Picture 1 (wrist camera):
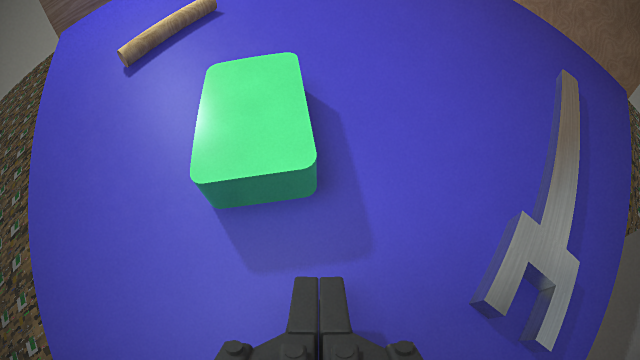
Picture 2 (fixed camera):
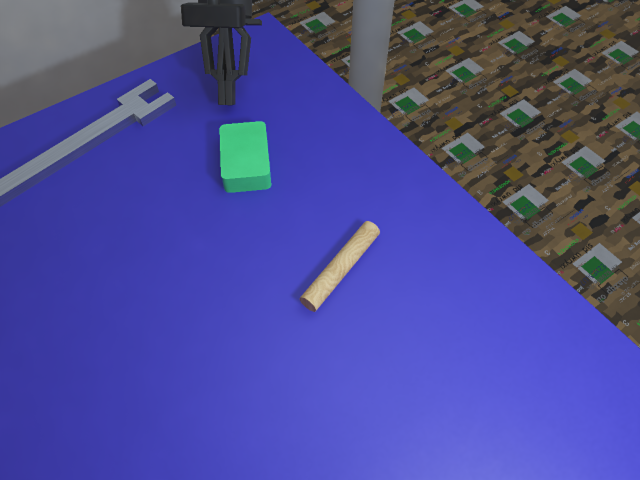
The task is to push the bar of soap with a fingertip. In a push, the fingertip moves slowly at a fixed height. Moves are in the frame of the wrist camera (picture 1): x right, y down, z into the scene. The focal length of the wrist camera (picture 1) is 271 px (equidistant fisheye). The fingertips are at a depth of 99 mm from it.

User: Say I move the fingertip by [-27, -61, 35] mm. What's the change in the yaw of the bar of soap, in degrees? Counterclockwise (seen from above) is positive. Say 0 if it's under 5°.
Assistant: 0
